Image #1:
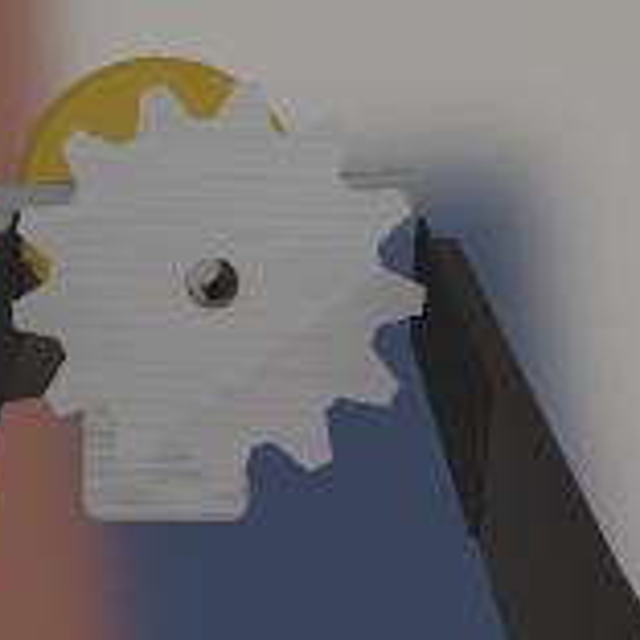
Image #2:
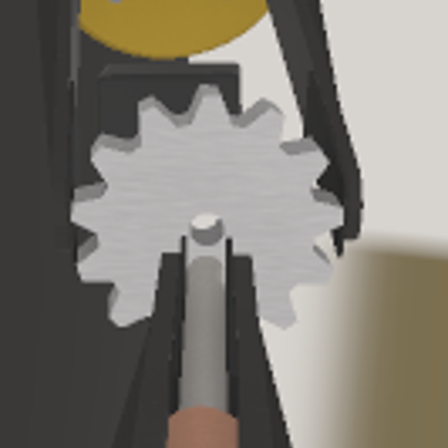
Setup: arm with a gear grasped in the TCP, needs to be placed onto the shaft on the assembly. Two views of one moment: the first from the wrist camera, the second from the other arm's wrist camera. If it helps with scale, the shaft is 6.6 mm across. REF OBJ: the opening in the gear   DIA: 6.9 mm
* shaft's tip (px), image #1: (199, 265)
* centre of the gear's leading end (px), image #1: (213, 277)
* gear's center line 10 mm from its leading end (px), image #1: (212, 282)
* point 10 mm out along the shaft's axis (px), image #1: (205, 274)
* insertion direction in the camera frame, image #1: [0.02, -0.02, 1.00]
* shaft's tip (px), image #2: (205, 272)
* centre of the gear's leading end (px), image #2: (207, 230)
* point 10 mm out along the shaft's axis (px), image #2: (206, 249)
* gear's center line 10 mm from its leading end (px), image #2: (203, 214)
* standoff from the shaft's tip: 22.7 mm
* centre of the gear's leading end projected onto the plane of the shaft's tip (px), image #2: (206, 279)
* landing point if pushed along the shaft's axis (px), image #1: (199, 256)

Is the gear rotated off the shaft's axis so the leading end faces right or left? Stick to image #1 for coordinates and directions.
right

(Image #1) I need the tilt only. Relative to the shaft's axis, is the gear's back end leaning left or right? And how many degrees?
left, 5.3°

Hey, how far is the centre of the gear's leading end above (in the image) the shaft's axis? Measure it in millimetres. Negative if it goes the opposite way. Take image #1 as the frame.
+1.4
